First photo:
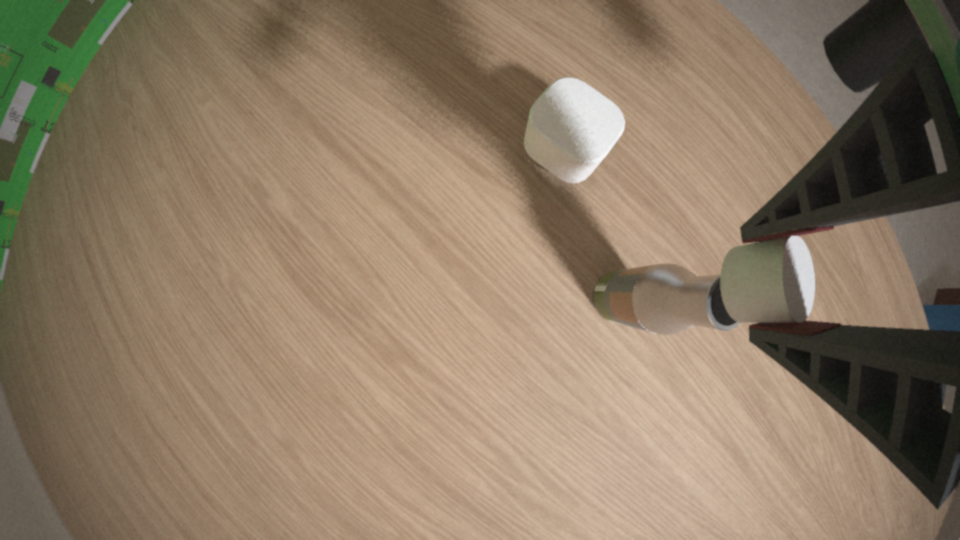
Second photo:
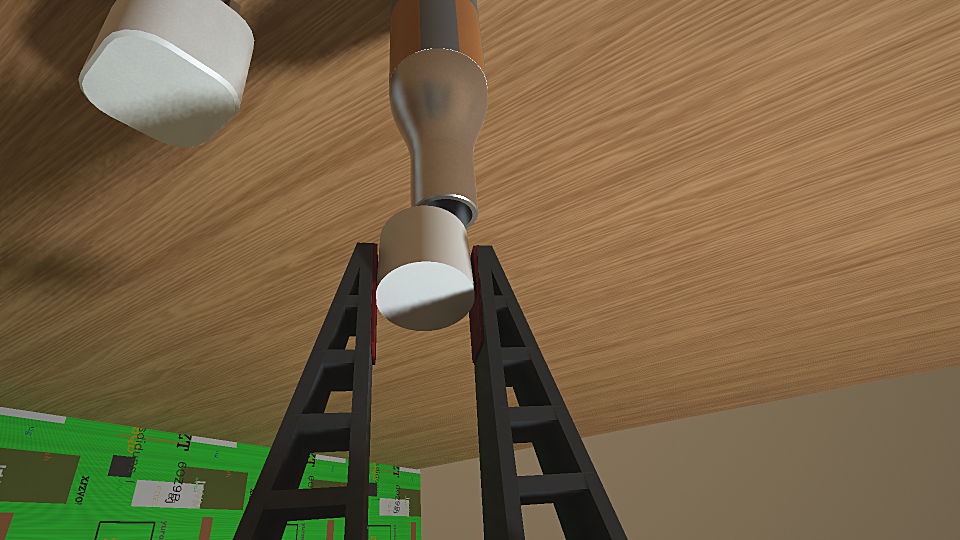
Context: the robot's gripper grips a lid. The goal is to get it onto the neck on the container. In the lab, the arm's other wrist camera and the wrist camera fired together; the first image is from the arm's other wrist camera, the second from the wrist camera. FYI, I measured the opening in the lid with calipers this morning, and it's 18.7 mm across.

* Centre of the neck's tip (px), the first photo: (728, 302)
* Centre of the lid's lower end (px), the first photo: (740, 284)
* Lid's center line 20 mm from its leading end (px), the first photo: (796, 278)
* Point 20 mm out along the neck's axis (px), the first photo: (768, 304)
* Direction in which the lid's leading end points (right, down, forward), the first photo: [-0.25, 0.09, 0.96]
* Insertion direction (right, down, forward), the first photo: [0.05, 0.04, 1.00]
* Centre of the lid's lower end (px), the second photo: (424, 240)
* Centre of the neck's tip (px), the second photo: (444, 216)
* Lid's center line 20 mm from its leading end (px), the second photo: (425, 295)
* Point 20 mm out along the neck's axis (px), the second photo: (448, 281)
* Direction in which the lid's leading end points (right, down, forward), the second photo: [-0.10, -0.67, 0.74]
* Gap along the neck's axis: 8 mm
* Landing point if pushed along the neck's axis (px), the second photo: (423, 216)
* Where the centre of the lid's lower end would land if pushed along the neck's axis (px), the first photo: (726, 284)

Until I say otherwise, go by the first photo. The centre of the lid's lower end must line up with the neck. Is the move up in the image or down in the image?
Down

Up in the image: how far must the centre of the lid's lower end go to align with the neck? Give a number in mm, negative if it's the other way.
-6

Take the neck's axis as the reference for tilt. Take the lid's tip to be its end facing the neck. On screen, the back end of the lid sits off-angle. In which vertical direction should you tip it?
Down

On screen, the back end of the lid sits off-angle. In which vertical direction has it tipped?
Up

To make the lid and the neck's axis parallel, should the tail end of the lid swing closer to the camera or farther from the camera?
Closer

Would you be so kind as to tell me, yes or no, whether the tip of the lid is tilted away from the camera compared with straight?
No

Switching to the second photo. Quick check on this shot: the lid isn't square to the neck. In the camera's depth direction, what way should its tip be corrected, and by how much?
Toward the camera, 17.5°

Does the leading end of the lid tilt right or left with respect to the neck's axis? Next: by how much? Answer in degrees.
Left, 0.5 degrees
